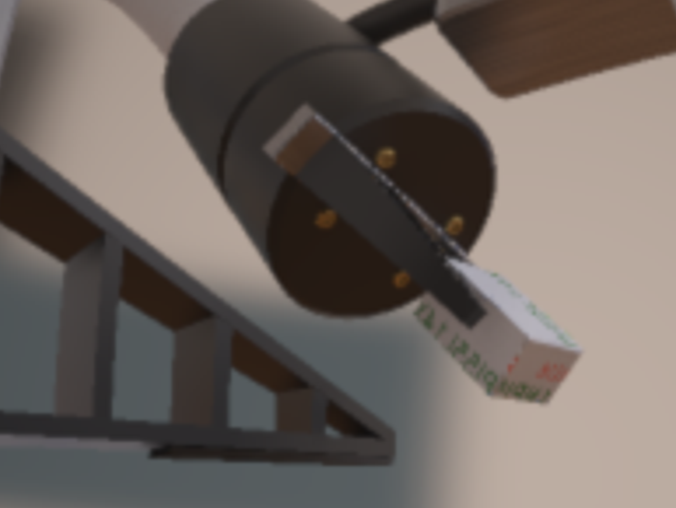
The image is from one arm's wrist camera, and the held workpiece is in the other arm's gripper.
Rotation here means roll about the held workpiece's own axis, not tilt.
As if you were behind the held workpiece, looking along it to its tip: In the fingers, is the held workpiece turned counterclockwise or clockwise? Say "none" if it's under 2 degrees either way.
clockwise
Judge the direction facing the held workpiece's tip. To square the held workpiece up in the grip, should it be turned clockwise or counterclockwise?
clockwise
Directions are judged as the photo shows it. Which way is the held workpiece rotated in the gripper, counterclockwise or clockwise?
counterclockwise
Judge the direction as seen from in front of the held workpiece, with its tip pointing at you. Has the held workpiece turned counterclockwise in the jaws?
yes
